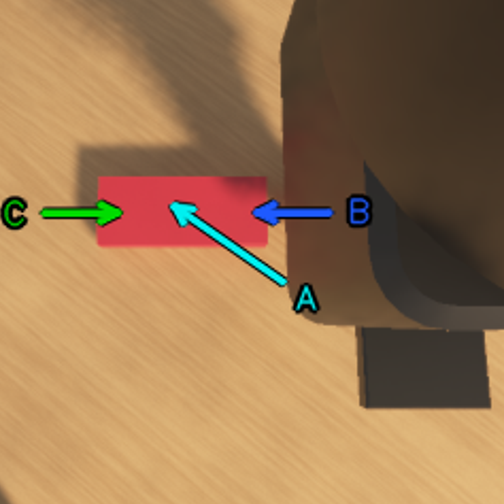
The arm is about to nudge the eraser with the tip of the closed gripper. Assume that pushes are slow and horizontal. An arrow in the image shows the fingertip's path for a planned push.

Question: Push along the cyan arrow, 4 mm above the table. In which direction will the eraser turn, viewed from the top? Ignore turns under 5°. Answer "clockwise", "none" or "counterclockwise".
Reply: counterclockwise
